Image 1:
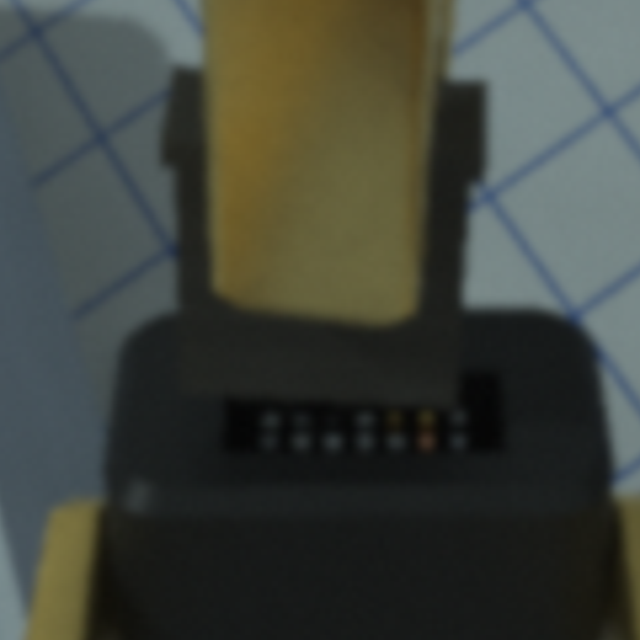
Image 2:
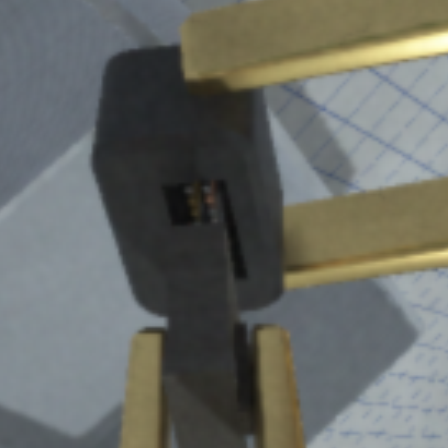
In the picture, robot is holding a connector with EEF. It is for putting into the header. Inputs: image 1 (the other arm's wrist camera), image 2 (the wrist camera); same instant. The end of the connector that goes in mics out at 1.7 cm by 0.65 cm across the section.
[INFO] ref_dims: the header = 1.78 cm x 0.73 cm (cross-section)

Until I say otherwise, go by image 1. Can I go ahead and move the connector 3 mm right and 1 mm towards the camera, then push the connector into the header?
No. Tilt the connector's tail end 3° away from the camera, pivoting on its leading end. Roll it 3° counterclockwise, as seen from its tail end. Then make that move, and push it straight in.
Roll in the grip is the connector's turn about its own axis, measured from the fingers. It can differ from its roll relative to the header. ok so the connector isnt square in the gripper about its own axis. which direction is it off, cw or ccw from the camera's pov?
ccw
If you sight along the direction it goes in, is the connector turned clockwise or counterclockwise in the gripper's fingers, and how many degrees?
Counterclockwise, 6 degrees
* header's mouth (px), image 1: (364, 411)
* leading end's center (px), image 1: (321, 365)
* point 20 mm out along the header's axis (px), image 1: (363, 155)
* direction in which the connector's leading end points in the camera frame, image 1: [-0.03, 0.84, 0.54]
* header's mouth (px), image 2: (206, 233)
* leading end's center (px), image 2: (204, 272)
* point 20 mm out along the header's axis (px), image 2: (199, 384)
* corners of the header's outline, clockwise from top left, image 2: (160, 185), (225, 179), (248, 279), (188, 284)
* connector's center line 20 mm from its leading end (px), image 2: (207, 424)
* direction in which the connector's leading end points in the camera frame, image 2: [-0.05, -0.59, 0.81]
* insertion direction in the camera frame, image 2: [0.01, -0.62, 0.79]
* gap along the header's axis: 3 mm
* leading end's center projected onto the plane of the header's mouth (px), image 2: (205, 249)
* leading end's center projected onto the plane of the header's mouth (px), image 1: (321, 406)
